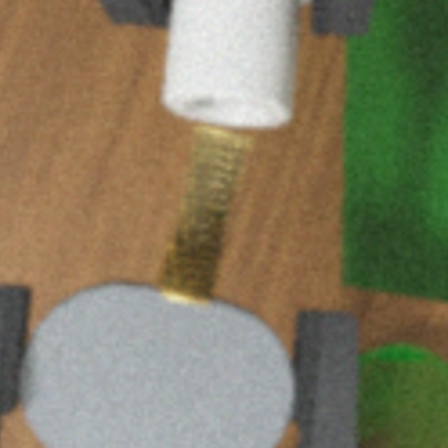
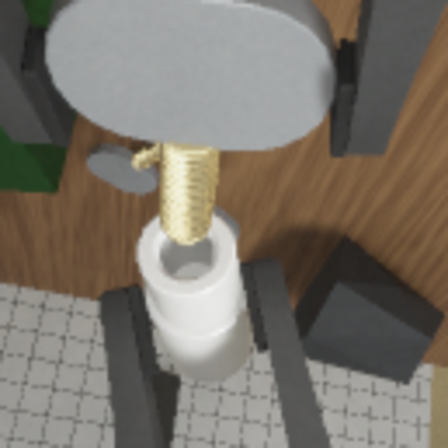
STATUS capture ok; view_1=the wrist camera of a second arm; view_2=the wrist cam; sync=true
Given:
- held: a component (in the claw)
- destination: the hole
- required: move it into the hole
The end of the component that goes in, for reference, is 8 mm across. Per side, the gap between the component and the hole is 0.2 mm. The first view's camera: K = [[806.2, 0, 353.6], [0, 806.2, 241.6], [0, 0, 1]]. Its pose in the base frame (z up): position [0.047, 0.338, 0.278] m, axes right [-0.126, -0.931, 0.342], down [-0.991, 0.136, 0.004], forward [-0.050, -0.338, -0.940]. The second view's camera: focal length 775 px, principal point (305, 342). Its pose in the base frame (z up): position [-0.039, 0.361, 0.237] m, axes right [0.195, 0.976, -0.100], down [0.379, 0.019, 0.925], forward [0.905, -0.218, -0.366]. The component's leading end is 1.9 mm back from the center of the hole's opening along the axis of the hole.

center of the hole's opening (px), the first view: (227, 111)
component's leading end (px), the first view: (224, 133)
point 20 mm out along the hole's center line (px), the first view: (212, 278)
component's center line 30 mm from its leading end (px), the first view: (165, 368)
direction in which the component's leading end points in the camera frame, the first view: [0.24, -0.97, -0.01]
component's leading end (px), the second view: (185, 222)
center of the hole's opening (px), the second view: (186, 250)
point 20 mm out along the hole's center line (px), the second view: (169, 184)
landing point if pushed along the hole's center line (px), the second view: (186, 228)
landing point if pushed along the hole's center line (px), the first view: (225, 118)
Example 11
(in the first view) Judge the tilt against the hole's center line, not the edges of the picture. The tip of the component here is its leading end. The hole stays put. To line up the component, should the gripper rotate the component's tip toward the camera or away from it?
Rotate the tip 8° away from the camera.
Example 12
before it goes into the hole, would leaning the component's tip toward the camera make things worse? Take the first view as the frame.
yes
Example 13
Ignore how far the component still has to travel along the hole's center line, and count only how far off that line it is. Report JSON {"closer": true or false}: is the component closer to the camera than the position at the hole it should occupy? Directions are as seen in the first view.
{"closer": false}
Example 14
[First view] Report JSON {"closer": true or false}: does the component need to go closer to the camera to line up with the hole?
{"closer": true}
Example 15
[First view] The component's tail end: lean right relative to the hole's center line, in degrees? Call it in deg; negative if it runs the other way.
-8
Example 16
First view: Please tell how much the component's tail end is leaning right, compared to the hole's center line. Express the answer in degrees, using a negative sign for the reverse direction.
-8
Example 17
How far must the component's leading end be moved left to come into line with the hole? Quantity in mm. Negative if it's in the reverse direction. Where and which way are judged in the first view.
-0.2
